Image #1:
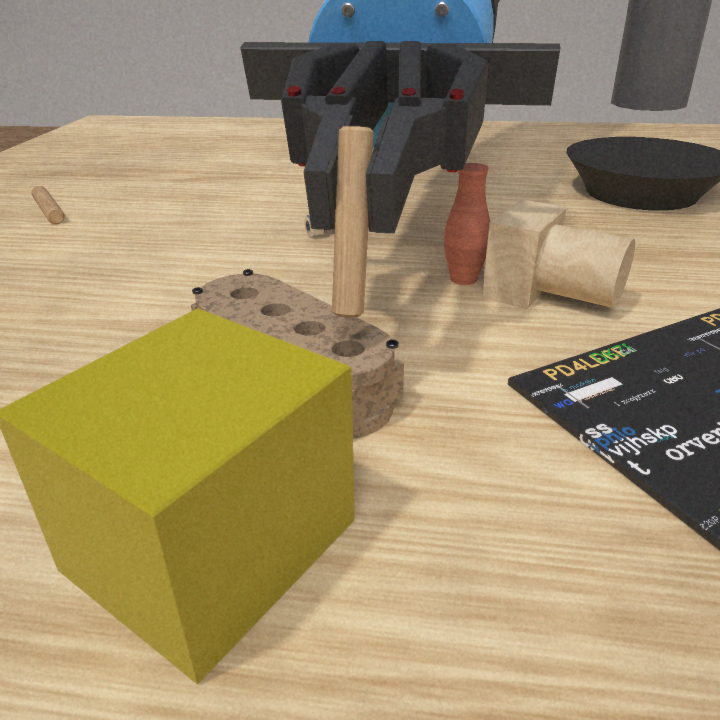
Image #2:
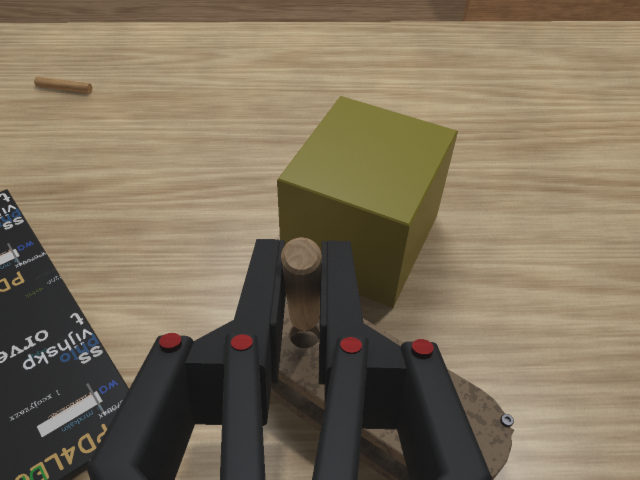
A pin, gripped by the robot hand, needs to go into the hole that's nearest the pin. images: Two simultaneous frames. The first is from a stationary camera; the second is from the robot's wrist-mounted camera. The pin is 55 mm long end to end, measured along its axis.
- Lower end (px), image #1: [347, 314]
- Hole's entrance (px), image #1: [348, 347]
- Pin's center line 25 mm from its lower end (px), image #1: [351, 233]
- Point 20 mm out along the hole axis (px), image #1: [346, 291]
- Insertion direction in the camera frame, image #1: [0.02, 0.84, 0.54]
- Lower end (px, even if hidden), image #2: [304, 316]
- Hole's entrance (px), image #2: [304, 334]
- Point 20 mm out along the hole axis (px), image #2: [304, 301]
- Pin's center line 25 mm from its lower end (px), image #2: [303, 292]
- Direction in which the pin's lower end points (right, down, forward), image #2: [0.00, 0.39, 0.92]
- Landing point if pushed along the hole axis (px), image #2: [304, 335]
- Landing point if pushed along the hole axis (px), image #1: [348, 347]
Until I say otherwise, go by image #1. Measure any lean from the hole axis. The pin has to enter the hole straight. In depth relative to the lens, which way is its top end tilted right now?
Away from the lens
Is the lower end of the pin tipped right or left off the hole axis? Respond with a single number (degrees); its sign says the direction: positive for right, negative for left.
-4.0
